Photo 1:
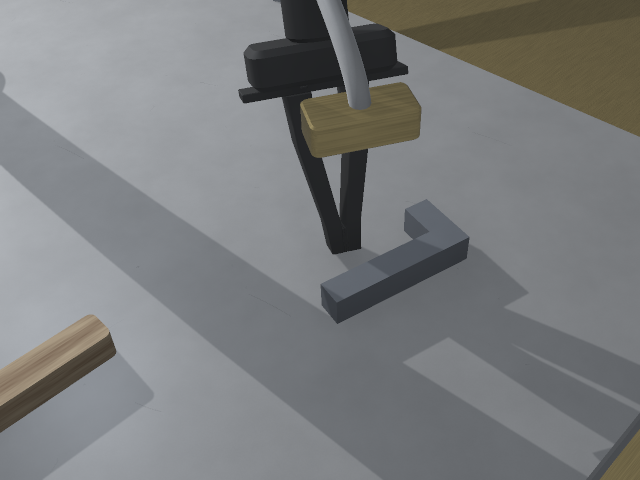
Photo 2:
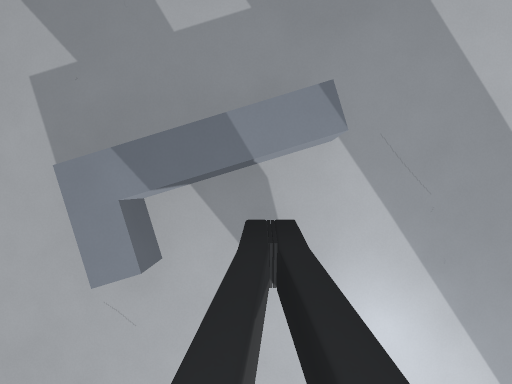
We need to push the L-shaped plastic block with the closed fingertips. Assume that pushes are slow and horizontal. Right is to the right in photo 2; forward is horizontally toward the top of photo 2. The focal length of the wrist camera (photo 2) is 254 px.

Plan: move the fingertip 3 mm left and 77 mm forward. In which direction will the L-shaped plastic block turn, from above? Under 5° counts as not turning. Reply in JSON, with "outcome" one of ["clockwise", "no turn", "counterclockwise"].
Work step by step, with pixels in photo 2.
The push goes from (270, 240) to (264, 70).
In photo 2, it goes mostly up.
The center of mass is at (187, 170).
The push's line passes right of the center of mass.
Pushing up, right of the center of mass, turns it counterclockwise.
Answer: {"outcome": "counterclockwise"}

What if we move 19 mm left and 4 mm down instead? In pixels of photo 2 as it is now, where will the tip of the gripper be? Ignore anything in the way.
(229, 238)

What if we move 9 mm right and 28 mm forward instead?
(289, 179)

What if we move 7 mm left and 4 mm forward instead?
(255, 231)
